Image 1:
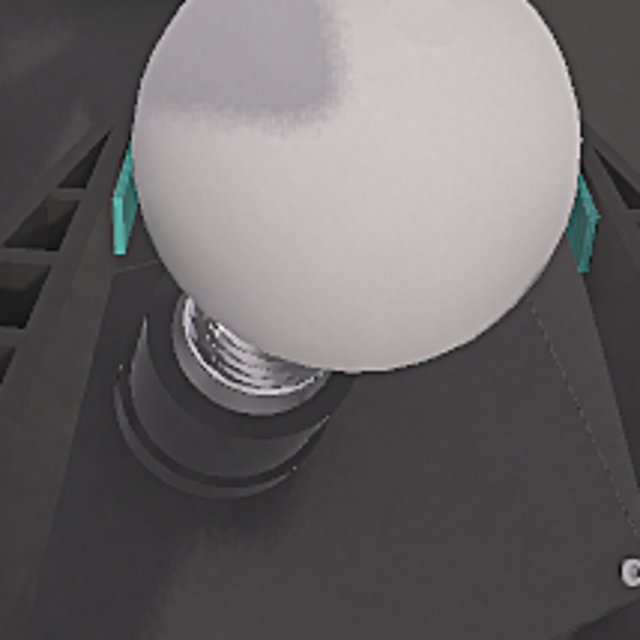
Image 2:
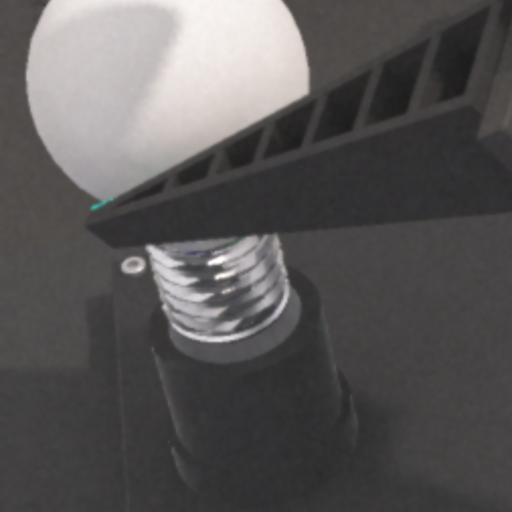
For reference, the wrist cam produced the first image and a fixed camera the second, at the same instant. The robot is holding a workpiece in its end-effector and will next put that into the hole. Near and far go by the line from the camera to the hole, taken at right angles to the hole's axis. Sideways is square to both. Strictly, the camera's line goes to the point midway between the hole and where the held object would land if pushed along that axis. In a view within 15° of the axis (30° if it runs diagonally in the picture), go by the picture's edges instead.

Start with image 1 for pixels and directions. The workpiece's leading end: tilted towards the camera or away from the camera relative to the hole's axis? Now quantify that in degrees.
0°
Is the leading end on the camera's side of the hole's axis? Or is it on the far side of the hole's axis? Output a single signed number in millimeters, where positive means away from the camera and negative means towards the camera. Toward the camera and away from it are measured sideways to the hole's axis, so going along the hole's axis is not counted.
+1
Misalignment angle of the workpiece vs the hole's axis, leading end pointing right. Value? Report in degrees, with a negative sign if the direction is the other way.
0
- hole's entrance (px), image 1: (256, 333)
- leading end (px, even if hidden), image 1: (260, 323)
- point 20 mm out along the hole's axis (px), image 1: (282, 287)
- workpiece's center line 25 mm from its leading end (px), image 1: (295, 260)
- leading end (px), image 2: (229, 304)
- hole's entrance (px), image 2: (234, 317)
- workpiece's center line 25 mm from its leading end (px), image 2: (204, 211)
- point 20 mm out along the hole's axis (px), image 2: (215, 243)
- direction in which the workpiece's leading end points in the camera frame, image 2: [0.08, 0.74, 0.67]
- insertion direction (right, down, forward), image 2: [0.07, 0.74, 0.67]
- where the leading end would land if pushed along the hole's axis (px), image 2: (232, 316)
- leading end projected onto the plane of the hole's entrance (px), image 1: (256, 330)
